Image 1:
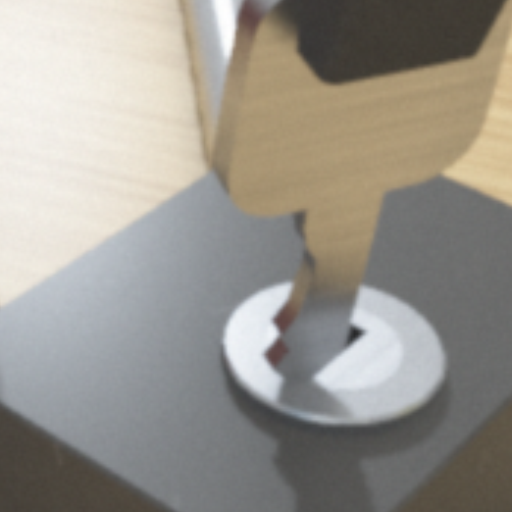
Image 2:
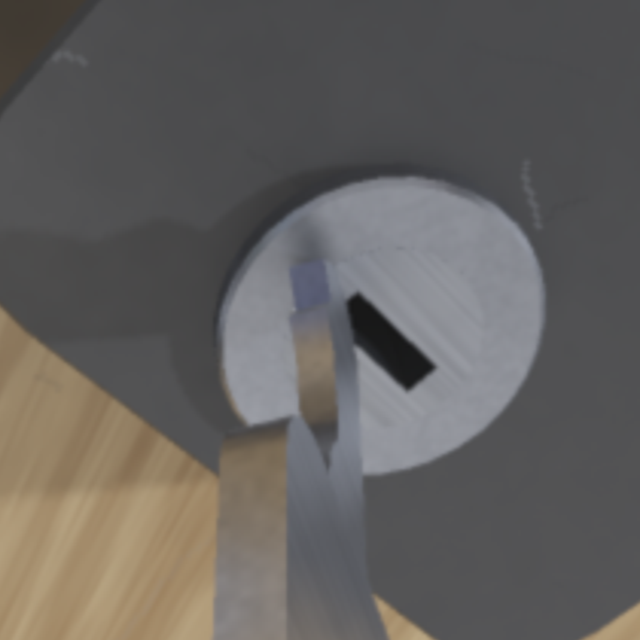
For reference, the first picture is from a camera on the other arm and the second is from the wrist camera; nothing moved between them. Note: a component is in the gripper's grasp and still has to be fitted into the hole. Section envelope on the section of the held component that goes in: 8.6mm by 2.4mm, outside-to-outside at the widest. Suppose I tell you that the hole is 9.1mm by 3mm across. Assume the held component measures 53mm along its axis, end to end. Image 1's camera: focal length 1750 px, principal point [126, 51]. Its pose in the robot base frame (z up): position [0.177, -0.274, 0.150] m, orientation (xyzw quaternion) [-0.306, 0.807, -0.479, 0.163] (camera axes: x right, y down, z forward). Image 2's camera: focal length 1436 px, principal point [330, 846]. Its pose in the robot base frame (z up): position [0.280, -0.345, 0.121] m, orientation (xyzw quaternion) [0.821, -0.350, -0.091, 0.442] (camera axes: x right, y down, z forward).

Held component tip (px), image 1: [297, 373]
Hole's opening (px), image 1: [333, 345]
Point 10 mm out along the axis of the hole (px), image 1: [342, 269]
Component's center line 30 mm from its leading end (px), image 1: [348, 154]
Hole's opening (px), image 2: [383, 343]
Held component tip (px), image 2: [323, 287]
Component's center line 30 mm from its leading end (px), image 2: [330, 611]
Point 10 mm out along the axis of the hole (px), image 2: [410, 429]
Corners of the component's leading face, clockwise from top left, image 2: [300, 276], [335, 267], [345, 299], [311, 307]
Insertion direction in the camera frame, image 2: [-0.16, -0.79, 0.59]
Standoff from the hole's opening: 0.3 mm
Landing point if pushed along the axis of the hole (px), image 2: [322, 284]
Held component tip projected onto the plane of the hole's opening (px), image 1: [297, 375]
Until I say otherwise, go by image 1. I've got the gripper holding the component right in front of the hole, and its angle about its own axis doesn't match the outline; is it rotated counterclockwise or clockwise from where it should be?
It's rotated 25° clockwise from where it should be.
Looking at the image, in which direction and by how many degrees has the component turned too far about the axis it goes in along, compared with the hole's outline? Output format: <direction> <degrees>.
clockwise 25
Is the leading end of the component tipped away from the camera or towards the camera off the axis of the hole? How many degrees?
Away, 7°
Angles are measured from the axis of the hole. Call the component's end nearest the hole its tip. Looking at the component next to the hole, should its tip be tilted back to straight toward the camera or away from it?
Its tip should be tilted back toward the camera.
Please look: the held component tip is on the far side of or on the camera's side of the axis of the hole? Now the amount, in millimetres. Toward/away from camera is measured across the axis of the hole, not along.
Camera's side, 5.7 mm
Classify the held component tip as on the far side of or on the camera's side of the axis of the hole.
Camera's side
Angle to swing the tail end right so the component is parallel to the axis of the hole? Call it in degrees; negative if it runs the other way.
-5
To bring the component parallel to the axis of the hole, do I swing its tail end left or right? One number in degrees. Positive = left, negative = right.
5
